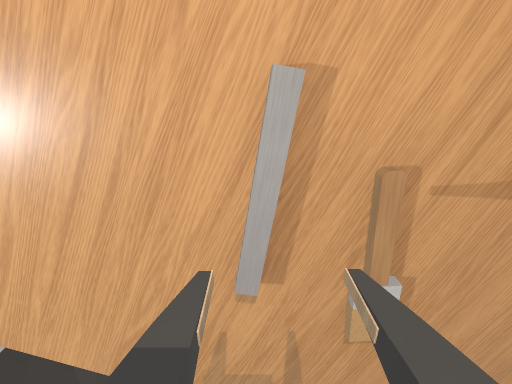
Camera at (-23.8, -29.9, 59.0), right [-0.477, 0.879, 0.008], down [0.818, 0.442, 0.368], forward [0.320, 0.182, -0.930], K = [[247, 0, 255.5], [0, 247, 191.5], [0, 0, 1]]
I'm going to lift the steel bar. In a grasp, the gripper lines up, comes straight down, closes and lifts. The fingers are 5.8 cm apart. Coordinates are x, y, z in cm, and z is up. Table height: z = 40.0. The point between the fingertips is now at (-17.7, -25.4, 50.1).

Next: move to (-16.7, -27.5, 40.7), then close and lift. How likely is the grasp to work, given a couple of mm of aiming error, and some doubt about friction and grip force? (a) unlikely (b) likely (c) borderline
c
